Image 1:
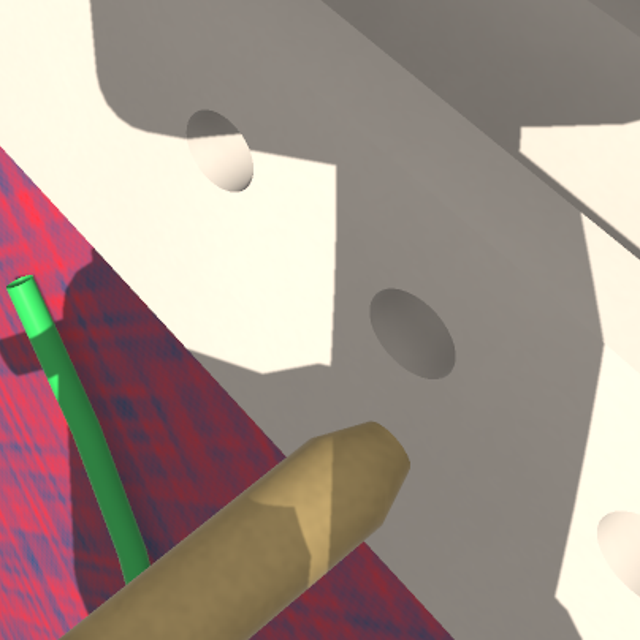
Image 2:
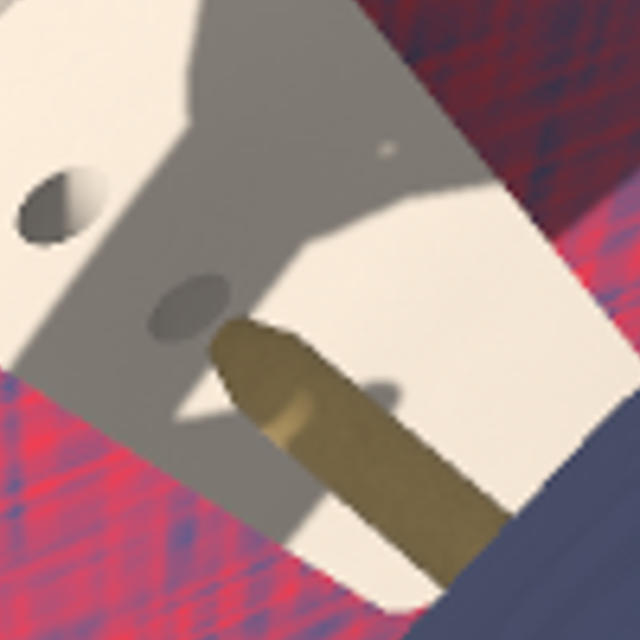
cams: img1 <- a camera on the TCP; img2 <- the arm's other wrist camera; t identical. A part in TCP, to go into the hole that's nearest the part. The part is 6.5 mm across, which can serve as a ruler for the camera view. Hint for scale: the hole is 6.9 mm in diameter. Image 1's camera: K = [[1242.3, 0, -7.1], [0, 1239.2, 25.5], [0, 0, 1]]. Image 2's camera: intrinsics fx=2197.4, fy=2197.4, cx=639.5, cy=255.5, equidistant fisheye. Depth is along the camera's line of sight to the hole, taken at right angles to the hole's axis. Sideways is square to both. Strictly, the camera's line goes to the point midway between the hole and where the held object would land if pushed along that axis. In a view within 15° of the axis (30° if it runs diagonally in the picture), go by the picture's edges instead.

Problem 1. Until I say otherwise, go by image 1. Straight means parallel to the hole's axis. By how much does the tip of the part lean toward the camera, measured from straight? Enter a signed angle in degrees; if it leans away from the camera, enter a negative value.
11.7°
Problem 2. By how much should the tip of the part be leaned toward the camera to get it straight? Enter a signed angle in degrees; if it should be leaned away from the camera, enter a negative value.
-11.7°
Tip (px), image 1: [387, 446]
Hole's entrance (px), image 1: [411, 333]
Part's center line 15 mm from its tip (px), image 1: [212, 591]
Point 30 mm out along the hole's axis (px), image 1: [81, 595]
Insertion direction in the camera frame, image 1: [0.79, -0.36, 0.50]
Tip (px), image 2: [229, 339]
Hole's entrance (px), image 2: [190, 308]
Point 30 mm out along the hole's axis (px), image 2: [415, 624]
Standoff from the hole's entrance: 0.68 cm
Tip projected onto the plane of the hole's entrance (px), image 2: [182, 272]
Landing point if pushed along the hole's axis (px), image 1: [450, 393]
